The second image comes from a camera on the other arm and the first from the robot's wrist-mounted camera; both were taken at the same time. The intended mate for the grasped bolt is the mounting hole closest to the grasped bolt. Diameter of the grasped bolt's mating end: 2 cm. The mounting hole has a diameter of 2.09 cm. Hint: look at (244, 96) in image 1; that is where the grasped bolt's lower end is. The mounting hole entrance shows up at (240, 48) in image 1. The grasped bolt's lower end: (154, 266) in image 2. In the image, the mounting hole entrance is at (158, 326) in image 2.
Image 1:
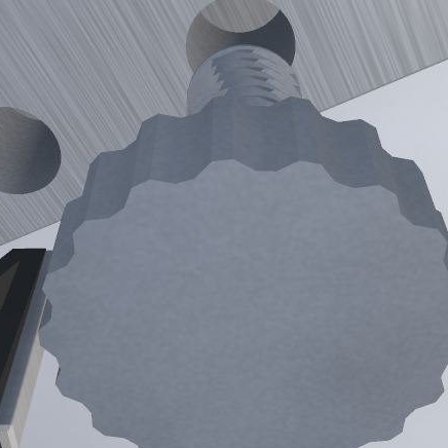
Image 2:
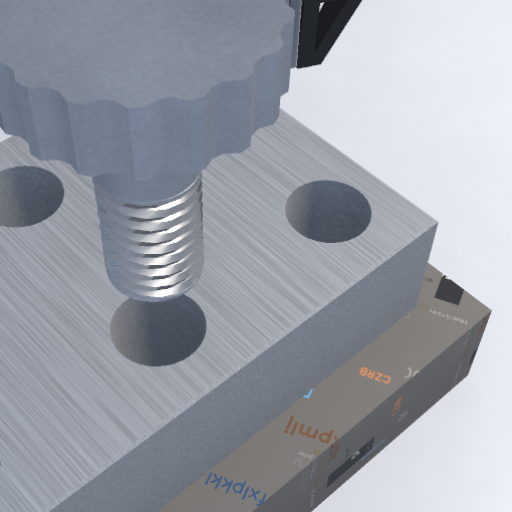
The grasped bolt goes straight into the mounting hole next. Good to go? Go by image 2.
Yes. It's lined up and straight, so slide it straight in.
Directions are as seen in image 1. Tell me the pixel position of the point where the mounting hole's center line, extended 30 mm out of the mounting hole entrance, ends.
(242, 124)
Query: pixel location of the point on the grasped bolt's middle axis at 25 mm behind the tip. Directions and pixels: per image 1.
(247, 174)
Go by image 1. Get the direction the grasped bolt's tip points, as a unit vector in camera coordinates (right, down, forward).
[-0.01, -0.60, 0.80]
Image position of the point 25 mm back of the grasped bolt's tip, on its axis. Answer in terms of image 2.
(147, 175)
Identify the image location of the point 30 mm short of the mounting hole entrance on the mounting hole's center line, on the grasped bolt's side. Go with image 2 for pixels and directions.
(149, 232)
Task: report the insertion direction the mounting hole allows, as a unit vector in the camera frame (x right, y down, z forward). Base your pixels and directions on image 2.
[-0.02, 0.62, 0.78]
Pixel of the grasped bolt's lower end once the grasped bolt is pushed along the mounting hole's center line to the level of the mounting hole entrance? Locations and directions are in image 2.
(160, 326)
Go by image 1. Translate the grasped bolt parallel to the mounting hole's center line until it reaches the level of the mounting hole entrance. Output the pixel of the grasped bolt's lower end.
(242, 48)
